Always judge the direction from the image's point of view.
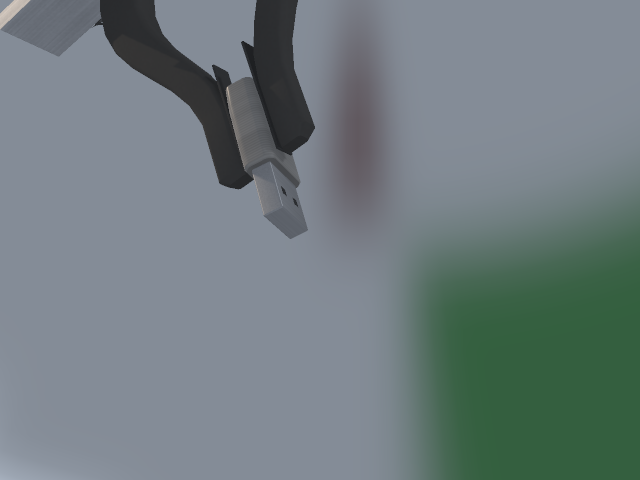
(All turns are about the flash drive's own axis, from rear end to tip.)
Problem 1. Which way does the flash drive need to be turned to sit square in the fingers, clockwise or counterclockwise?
counterclockwise
